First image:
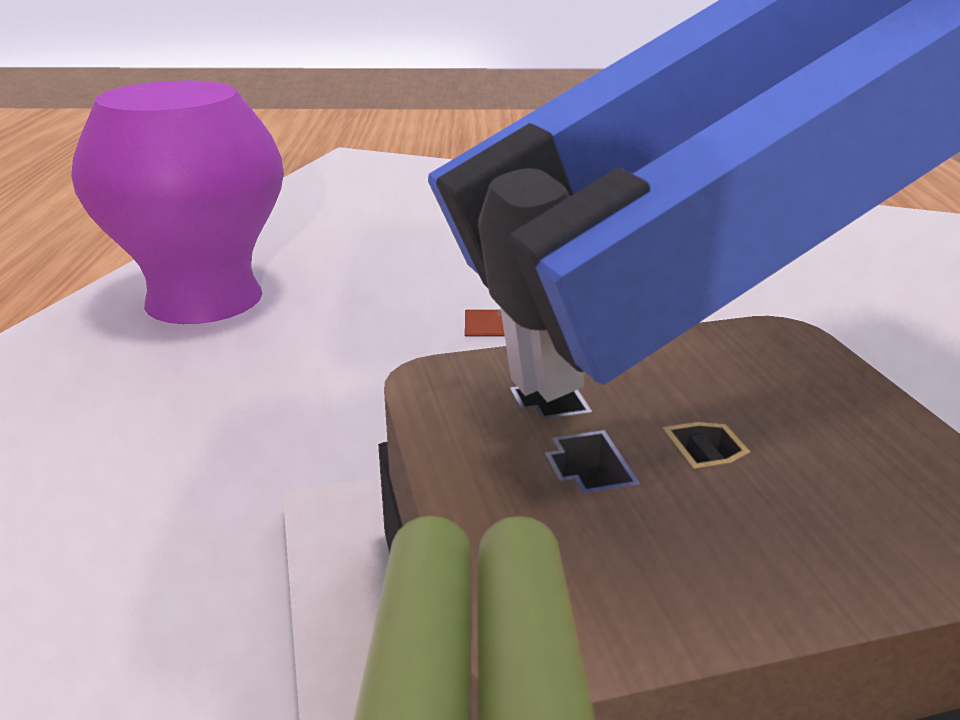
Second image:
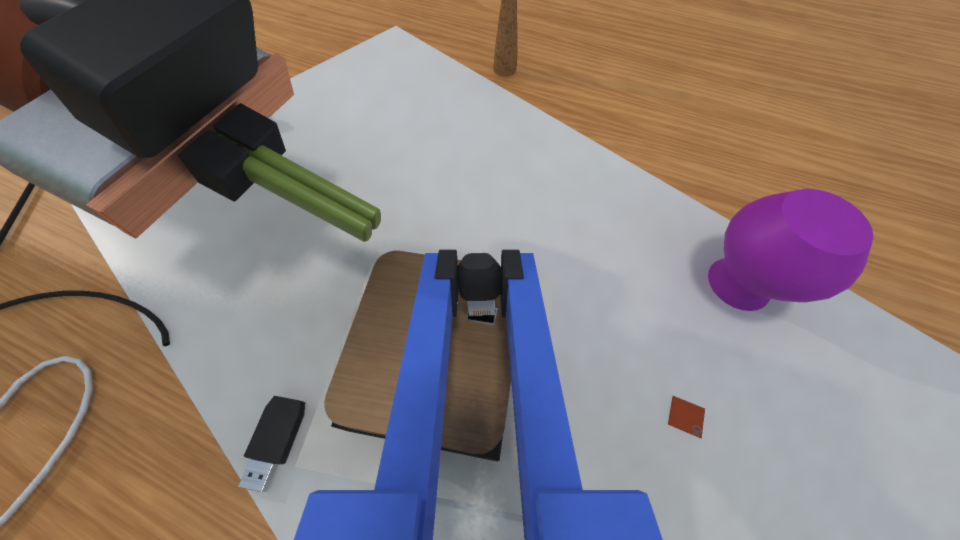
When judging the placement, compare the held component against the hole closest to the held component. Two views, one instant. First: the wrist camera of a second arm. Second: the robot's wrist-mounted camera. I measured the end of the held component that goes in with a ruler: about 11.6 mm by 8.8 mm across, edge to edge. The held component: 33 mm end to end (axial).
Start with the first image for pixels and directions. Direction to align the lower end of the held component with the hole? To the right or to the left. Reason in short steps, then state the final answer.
Lower end at [548, 376], hole at [553, 393]
Gap along the axis ≈ 3.4 mm
Pushed straight in, it lands at [547, 394]
Its miss has a component of 5.8 px to the left
Scale that way ≈ 6.14 px/mm
Offset = 5.8 / 6.14 = 0.9 mm
Answer: Right
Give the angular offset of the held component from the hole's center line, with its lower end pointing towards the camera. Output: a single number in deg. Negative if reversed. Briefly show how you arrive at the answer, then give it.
If it were straight, the held component would be seen about 59° from end-on
It's seen about 51° from end-on
Its tail end leans 59 - 51 = 8° nearer to the camera, so its lower end points further from the camera
Answer: -8
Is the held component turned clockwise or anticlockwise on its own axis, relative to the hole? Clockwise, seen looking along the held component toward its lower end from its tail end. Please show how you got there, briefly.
Across its lower end, its midline runs from [524, 386] to [572, 366]
Matched to the hole, that would run from [522, 383] to [574, 369]
So it's rolled about 10° anticlockwise
Answer: Anticlockwise
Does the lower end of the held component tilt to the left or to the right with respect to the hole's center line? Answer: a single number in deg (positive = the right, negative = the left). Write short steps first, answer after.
Lower end at [548, 376]
30 mm back along its center line: [529, 209]
If it were straight, that would be at [557, 196]
The difference has a component of 26.9 px to the left
At about 7.08 px/mm, that's 26.9 / 7.08 = 3.8 mm
Its tail end leans asin(3.8 / 30) = 7° that way, so its lower end points to the right
Answer: +7
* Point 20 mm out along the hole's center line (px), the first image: [559, 281]
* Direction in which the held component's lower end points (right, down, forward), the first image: [0.14, 0.79, 0.60]
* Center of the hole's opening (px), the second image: [481, 314]
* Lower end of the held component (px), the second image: [482, 309]
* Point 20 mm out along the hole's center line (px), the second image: [481, 295]
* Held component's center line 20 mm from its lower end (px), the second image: [479, 282]
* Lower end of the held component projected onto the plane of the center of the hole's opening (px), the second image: [482, 312]
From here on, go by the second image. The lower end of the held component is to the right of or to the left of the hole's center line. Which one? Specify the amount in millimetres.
Right, 0.2 mm
